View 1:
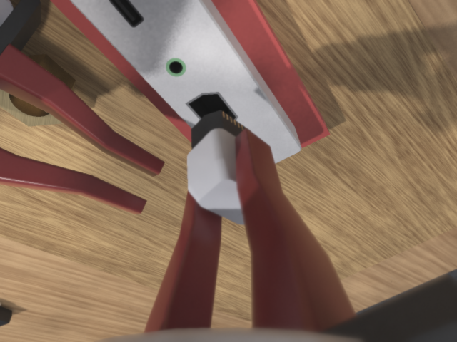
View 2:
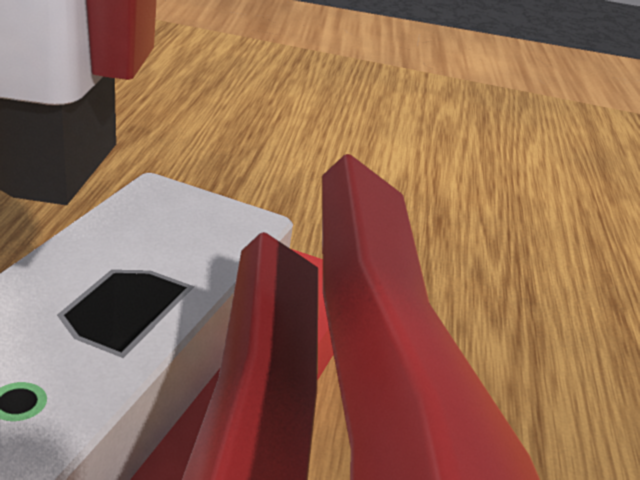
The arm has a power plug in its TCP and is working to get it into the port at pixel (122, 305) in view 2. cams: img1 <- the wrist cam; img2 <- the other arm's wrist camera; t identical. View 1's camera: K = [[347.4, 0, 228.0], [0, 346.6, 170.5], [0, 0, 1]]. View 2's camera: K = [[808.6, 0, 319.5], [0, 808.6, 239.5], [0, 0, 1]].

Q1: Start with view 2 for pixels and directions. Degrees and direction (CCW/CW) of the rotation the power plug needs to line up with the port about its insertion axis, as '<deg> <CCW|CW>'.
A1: 15 CW
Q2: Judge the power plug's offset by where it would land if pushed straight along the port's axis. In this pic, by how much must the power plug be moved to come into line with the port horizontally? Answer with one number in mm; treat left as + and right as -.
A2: -12 mm
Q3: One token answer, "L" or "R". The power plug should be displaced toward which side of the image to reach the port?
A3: R
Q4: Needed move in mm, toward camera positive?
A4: -2 mm
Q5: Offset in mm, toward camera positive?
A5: 2 mm
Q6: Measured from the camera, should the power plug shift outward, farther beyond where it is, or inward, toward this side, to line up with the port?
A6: Outward
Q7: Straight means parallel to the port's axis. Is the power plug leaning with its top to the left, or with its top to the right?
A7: Top to the left
